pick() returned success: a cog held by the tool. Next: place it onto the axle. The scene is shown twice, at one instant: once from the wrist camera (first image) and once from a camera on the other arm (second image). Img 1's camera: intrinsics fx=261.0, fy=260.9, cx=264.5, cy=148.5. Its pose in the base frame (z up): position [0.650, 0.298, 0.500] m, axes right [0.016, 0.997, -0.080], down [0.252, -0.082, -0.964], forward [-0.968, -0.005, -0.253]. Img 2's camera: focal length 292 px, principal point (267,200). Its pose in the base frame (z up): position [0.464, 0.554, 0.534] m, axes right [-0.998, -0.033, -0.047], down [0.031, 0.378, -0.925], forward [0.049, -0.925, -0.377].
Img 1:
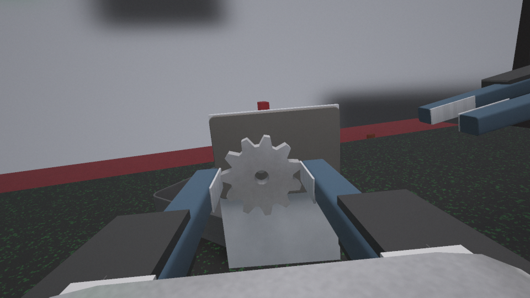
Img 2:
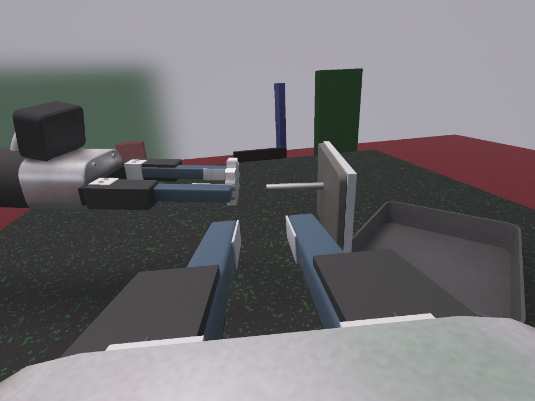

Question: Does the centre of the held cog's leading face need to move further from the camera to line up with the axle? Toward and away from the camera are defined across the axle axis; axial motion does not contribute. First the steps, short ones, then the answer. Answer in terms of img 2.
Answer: Img 2: leading end at (237,182), axle at (266,187)
Img 1: leading end at (261,173), axle at (260,168)
Let g be the gap along the axis, d the offset away from img 2's camera, and s the offset downward in img 2
s ≈ -6.0 mm
In img 2 it looks 27.6 mm out along the axis: 1.0 g - 0.05 d = 27.6
In img 1 it looks 0.3 mm across the axis (right is positive): -0.92 d + 0.4 s = 0.3
Solving: g = 27.5 mm, d = -2.9 mm
Answer: Yes

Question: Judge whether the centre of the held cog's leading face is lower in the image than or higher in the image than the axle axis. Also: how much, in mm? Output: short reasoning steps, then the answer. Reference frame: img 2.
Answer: Leading end at (237,182), axle at (266,187)
Gap along the axis ≈ 27.5 mm
Pushed straight on, it lands at (266,181)
Its miss has a component of 6.3 px toward the top of the picture
Scale that way ≈ 1.06 px/mm
Offset = 6.3 / 1.06 = 5.9 mm
Answer: Higher, 5.9 mm

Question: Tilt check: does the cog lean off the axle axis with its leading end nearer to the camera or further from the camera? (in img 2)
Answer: Further

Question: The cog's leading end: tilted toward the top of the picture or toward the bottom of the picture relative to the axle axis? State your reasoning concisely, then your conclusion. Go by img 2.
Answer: Leading end at (237,182)
10 mm back along its center line: (226,182)
If it were straight, that would be at (226,182)
The difference has a component of 0.6 px toward the top of the picture
At about 1.06 px/mm, that's 0.6 / 1.06 = 0.6 mm
Its rear end leans asin(0.6 / 10) = 3° that way, so its leading end points toward the bottom of the picture
Answer: Down
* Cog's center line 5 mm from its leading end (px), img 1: (261,175)
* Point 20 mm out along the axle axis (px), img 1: (260,179)
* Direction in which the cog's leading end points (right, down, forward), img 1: [-0.04, -0.19, 0.98]
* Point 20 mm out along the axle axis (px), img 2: (245,188)
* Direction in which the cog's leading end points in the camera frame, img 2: [1.00, 0.02, 0.00]
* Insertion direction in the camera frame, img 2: [1.00, -0.03, -0.05]
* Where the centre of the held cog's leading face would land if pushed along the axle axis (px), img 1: (261,159)

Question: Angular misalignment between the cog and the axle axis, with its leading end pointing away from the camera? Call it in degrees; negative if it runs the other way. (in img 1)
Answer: 4

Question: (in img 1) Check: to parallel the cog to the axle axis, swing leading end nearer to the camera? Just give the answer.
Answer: Yes
